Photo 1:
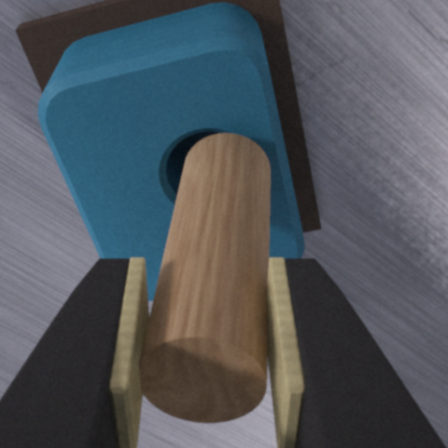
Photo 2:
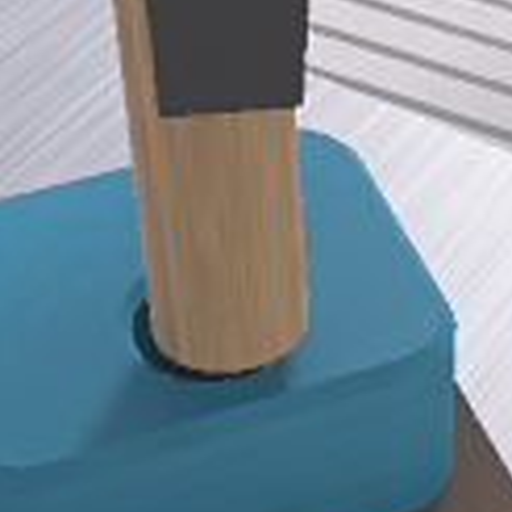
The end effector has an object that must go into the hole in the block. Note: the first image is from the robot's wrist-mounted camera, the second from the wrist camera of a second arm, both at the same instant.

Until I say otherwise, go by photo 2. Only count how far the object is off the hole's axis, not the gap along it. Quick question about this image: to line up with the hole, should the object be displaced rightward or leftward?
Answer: It should be displaced leftward.
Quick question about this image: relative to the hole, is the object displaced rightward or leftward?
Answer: It's displaced rightward.
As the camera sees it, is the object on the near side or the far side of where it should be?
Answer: the near side
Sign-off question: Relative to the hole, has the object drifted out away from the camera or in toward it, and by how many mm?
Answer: In toward the camera, 4 mm
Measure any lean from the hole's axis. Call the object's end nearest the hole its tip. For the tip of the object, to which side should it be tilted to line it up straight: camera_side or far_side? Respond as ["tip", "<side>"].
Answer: ["tip", "far_side"]
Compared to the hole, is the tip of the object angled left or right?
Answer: Right.
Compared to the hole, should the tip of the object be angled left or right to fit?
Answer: Left.
